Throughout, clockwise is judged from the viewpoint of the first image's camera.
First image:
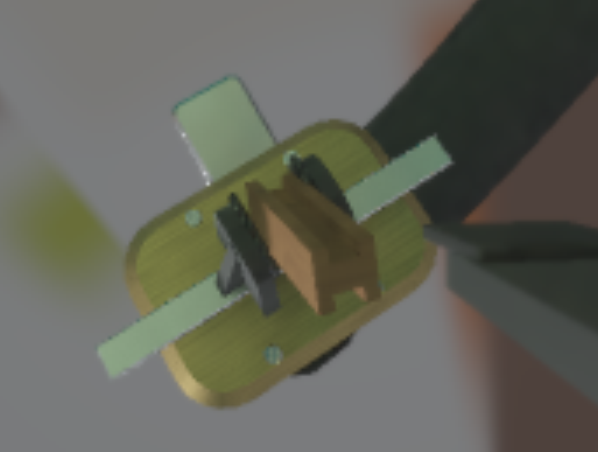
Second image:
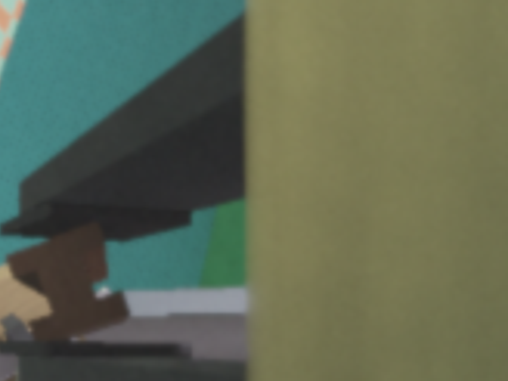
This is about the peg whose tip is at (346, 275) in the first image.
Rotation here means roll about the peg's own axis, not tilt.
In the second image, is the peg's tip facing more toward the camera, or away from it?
away
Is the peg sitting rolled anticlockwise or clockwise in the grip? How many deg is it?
clockwise, 19°
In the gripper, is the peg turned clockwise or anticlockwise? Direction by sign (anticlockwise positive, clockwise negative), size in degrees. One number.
-19
